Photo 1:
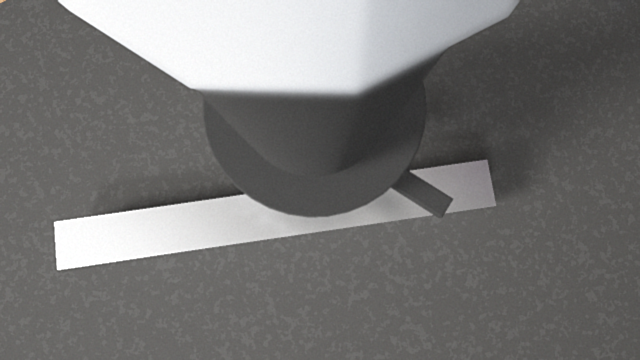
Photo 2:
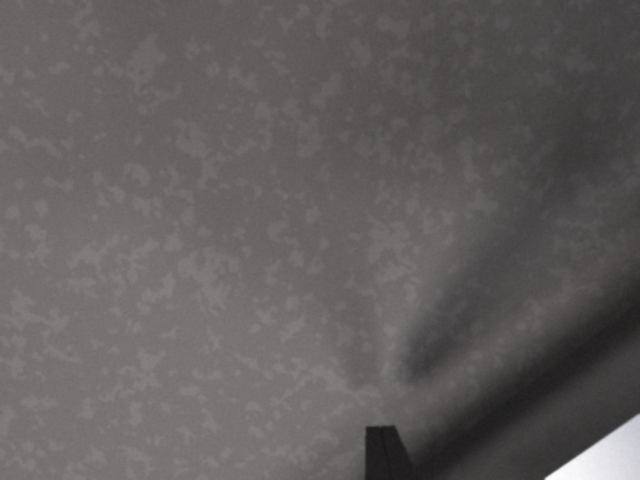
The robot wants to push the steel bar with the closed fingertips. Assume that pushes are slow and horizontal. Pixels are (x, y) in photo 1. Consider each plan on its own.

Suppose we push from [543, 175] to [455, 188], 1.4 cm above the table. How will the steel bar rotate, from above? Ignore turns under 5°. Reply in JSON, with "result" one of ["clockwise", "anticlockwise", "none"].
{"result": "none"}

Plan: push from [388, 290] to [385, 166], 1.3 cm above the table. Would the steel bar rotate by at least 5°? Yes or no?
Yes

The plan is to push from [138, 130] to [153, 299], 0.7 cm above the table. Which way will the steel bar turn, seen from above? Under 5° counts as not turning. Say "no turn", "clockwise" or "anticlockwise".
anticlockwise

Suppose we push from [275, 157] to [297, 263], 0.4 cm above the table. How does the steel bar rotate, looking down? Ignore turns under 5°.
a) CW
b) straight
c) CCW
a

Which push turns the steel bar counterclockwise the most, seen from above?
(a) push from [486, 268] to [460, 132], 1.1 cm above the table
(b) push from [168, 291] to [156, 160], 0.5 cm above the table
(a)

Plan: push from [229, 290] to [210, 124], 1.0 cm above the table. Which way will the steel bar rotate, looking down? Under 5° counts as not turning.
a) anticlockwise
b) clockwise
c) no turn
b

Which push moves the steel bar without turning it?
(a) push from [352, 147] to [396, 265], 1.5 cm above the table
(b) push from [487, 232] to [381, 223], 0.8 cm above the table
(b)

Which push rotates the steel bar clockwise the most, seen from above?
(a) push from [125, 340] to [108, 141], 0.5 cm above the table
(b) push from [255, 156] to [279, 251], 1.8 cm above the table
(a)
